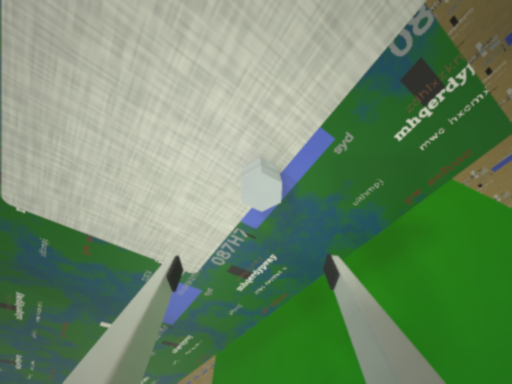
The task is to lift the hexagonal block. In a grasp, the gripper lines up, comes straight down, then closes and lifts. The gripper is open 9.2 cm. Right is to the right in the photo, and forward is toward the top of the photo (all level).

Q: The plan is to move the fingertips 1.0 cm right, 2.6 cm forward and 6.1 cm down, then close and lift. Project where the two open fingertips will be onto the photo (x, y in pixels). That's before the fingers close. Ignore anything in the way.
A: (210, 181) and (318, 181)

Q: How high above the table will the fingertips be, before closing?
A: 1.9 cm

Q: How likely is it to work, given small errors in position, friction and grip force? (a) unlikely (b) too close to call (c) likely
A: c

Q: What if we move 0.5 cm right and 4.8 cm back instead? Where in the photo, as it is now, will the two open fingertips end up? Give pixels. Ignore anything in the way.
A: (200, 303) and (318, 302)

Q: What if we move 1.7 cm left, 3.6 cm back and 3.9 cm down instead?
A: (185, 252) and (284, 252)

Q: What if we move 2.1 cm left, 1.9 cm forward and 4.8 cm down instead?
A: (169, 197) and (283, 196)
